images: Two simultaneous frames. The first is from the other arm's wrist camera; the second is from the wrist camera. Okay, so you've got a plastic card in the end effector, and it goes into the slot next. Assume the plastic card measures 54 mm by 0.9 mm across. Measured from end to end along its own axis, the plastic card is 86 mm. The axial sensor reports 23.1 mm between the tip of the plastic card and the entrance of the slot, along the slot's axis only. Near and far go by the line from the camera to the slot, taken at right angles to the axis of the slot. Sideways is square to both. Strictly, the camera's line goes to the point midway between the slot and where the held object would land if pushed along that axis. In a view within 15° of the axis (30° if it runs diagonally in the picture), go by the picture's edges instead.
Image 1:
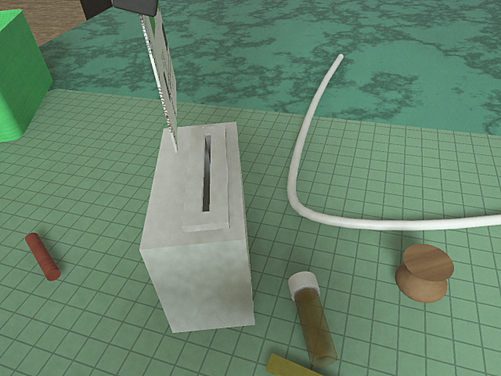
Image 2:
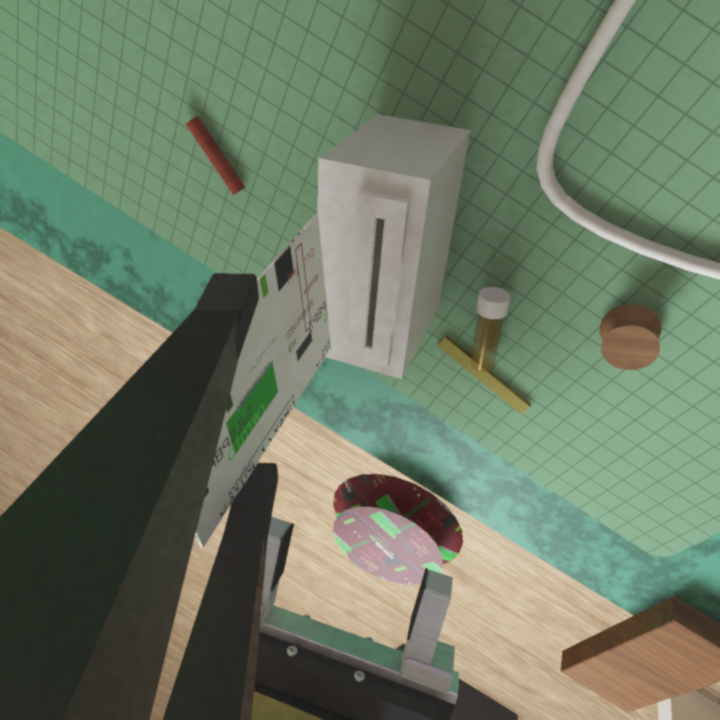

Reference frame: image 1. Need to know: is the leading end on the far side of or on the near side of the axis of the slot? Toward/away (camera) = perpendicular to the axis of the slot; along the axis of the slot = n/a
Far side
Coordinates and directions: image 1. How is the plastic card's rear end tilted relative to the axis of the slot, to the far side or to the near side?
Near side
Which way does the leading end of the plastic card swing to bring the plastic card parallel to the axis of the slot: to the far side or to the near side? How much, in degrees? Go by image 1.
Near side, 5°
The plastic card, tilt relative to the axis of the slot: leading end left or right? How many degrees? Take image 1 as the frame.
Right, 1°
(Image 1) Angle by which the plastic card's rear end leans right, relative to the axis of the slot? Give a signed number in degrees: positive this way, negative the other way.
-1
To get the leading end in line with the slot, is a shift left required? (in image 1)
No
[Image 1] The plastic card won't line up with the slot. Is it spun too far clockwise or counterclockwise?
It's spun 4° too far counterclockwise.
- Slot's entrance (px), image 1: (206, 167)
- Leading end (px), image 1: (175, 113)
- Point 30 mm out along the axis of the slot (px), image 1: (196, 108)
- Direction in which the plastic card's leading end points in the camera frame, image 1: [0.06, 0.69, 0.72]
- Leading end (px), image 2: (324, 286)
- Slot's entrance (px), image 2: (373, 288)
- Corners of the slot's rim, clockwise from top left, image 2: (376, 218), (384, 219), (371, 348), (365, 346)
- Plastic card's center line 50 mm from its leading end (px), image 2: (251, 384)
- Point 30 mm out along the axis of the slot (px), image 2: (343, 330)
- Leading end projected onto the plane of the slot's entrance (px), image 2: (349, 257)
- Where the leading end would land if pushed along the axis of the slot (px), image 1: (185, 156)
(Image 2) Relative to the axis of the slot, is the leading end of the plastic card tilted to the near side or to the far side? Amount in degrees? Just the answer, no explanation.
Near side, 4°
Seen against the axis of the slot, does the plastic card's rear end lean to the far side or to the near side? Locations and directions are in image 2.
Far side
